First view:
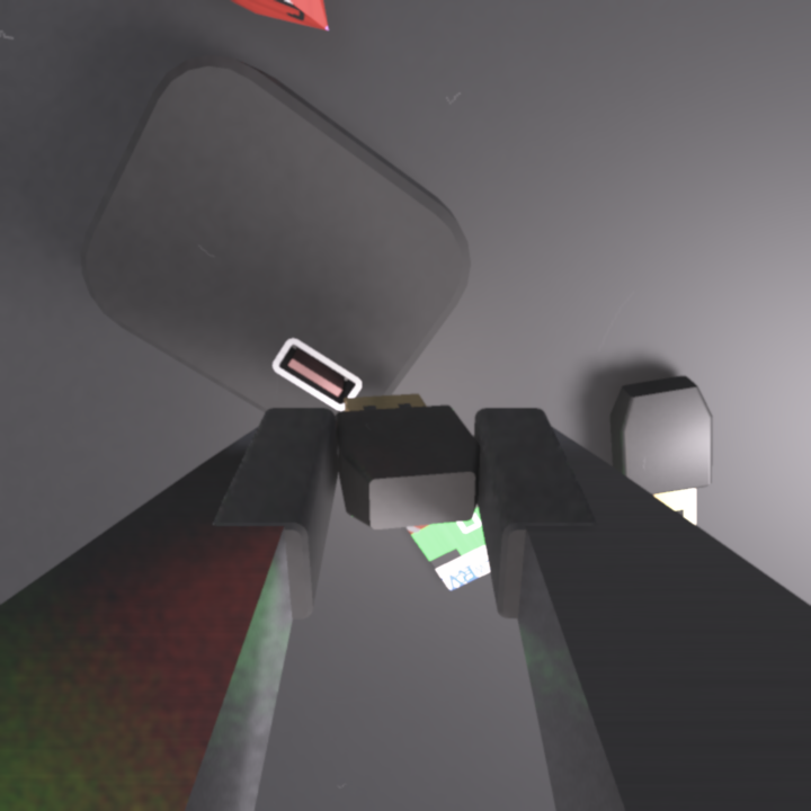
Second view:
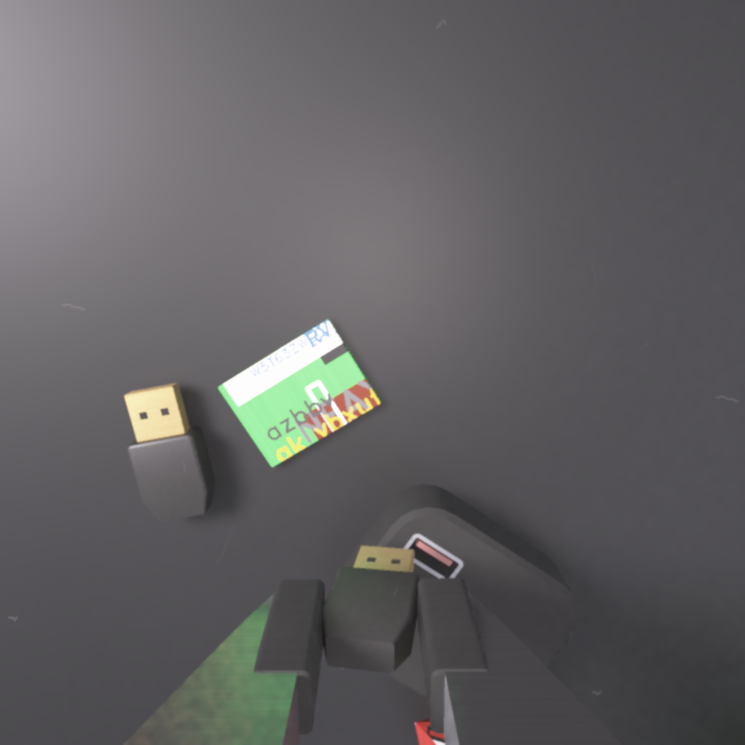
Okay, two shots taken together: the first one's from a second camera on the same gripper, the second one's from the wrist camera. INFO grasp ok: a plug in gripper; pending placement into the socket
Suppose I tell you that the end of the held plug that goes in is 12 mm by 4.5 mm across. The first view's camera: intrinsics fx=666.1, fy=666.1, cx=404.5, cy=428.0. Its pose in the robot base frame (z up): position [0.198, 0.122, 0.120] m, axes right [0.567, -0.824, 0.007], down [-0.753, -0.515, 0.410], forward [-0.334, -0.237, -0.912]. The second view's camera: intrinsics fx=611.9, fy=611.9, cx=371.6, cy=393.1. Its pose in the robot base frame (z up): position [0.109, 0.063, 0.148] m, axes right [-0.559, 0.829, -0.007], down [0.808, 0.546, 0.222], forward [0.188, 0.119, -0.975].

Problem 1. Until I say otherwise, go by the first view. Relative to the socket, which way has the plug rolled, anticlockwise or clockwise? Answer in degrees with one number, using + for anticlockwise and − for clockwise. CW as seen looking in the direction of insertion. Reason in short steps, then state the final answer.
Across its leading end, its midline runs from (344, 411) to (419, 406)
Matched to the socket, that would run from (350, 389) to (412, 426)
So it's rolled about 35° anticlockwise
Answer: 35

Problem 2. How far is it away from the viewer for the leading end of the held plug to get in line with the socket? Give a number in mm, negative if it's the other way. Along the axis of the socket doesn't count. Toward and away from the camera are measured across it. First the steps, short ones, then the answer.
The first view: leading end at (382, 408), socket at (317, 375)
The second view: leading end at (387, 555), socket at (432, 558)
Let g be the gap along the axis, d the offset away from the first view's camera, and s the offset to the right in the first view
s ≈ 11.2 mm
In the first view it looks 1.7 mm out along the axis: 0.35 g + 0.93 d - 0.13 s = 1.7
In the second view it looks -2.1 mm out along the axis: 0.47 g - 0.81 d - 0.34 s = -2.1
Solving: g = 5.8 mm, d = 1.2 mm
Answer: -1.2

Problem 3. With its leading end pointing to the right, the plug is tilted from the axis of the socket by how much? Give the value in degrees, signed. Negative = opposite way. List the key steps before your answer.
Leading end at (382, 408)
30 mm back along its center line: (418, 491)
If it were straight, that would be at (375, 506)
The difference has a component of 38.4 px to the right
At about 8.51 px/mm, that's 38.4 / 8.51 = 4.5 mm
Its back end leans asin(4.5 / 30) = 9° that way, so its leading end points to the left
Answer: -9

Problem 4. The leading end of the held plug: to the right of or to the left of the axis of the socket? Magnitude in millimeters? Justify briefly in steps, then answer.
Leading end at (382, 408), socket at (317, 375)
Gap along the axis ≈ 5.6 mm
Pushed straight in, it lands at (382, 395)
Its miss has a component of 68.0 px to the right
Scale that way ≈ 6.09 px/mm
Offset = 68.0 / 6.09 = 11.2 mm
Answer: right, 11.2 mm

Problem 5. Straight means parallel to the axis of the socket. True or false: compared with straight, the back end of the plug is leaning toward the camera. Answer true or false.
true

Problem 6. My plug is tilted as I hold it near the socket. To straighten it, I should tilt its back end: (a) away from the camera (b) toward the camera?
a
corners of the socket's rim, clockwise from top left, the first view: (292, 342), (357, 383), (341, 406), (277, 366)
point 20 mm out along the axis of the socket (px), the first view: (301, 424)
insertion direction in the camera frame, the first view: [-0.01, -0.41, 0.91]
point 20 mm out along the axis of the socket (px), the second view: (441, 606)
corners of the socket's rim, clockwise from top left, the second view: (416, 536), (459, 563), (448, 579), (405, 552)
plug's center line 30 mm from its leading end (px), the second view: (362, 644)
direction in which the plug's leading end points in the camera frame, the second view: [0.17, -0.28, 0.94]
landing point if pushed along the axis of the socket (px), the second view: (387, 544)
